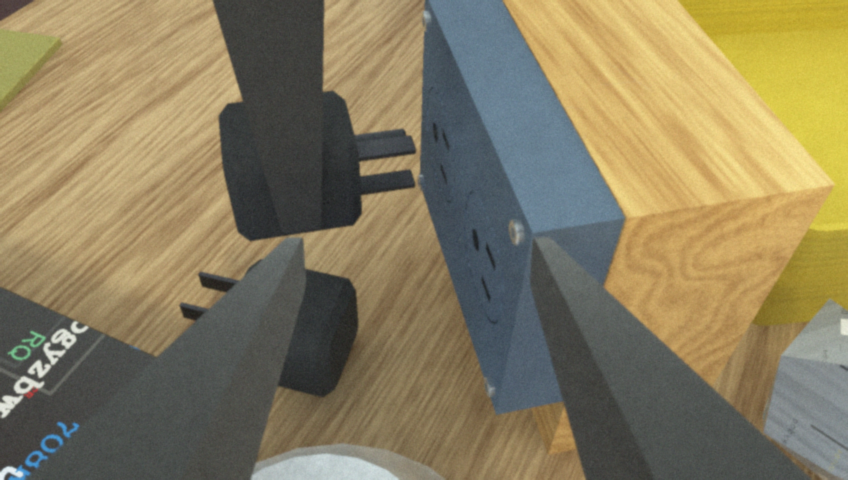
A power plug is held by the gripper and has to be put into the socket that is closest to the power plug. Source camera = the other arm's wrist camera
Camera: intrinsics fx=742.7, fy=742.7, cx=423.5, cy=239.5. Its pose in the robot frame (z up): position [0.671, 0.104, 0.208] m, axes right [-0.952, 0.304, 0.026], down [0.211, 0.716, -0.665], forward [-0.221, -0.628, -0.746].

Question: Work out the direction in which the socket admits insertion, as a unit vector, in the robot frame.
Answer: [-1.00, 0.08, 0.00]

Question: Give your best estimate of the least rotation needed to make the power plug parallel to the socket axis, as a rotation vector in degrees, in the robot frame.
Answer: [0, 0, 0]

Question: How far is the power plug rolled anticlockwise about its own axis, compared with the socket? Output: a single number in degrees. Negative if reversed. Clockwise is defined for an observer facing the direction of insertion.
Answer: 0

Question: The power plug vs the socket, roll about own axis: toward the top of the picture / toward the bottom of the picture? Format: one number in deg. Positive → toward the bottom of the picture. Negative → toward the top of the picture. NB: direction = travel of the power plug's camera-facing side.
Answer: 0

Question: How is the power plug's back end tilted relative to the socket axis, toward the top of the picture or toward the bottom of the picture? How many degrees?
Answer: 0°

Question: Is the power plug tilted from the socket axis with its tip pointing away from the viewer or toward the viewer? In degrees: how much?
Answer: 0°

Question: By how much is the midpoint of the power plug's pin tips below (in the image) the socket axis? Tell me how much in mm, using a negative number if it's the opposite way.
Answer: 0.0

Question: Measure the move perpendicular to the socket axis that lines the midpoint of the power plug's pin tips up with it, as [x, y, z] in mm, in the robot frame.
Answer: [0.0, 0.0, 0.0]

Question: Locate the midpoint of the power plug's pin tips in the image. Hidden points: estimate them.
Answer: (409, 149)

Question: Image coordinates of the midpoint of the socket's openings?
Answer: (440, 145)

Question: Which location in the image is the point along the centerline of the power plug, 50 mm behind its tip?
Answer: (230, 174)

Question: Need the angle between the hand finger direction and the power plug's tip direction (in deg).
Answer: 90°

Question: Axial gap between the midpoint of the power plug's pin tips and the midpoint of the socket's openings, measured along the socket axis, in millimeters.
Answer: 8.9 mm

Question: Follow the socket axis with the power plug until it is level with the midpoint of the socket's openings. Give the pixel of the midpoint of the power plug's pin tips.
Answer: (440, 145)

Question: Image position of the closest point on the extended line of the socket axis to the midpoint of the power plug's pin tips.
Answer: (409, 149)
